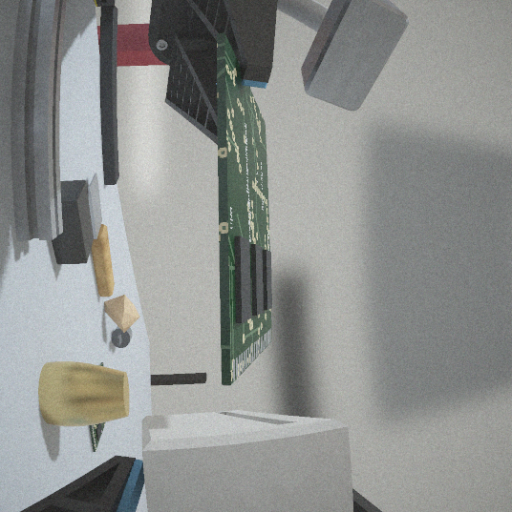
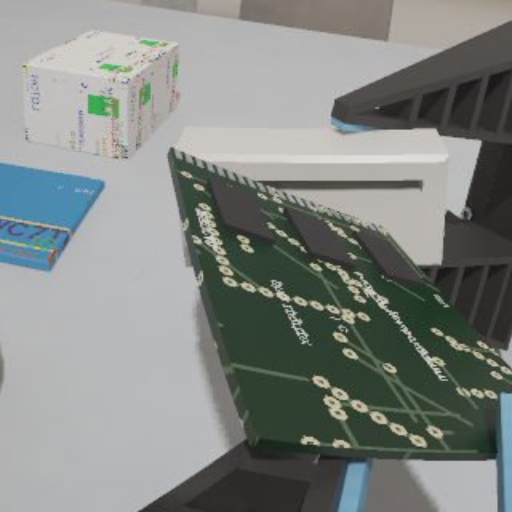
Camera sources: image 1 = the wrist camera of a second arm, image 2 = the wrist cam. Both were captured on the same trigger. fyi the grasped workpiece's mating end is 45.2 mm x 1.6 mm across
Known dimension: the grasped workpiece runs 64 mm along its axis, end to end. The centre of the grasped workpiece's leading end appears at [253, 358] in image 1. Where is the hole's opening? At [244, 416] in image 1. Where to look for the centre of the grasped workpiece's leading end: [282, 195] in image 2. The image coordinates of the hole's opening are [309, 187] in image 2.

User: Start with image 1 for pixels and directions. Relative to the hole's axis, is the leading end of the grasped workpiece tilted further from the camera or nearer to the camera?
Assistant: further
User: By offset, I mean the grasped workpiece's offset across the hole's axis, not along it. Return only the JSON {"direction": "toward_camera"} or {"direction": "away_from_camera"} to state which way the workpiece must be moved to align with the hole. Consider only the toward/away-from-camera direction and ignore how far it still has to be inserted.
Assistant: {"direction": "toward_camera"}
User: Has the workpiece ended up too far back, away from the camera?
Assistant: Yes
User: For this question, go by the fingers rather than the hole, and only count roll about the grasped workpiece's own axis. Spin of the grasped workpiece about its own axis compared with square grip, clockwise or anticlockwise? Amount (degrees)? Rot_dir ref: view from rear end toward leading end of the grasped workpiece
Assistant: 29° clockwise
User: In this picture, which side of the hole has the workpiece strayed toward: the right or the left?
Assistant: It has strayed toward the right.
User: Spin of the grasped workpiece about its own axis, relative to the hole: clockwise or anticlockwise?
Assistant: clockwise
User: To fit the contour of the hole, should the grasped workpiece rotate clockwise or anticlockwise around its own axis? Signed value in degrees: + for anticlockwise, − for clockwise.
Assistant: 29
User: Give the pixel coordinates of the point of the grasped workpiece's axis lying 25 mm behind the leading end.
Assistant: [251, 245]
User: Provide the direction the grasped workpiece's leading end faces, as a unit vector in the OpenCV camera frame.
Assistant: [0.02, 1.00, -0.05]
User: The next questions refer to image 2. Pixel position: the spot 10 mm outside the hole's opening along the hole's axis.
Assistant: [309, 210]
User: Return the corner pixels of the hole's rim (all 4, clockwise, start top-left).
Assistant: [195, 179], [423, 179], [422, 192], [197, 192]
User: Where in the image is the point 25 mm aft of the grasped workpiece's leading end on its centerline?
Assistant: [326, 268]
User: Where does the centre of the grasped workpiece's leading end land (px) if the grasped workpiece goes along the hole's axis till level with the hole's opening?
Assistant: [284, 167]
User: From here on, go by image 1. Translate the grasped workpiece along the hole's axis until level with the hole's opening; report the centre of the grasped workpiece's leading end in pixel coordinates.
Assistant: [258, 413]
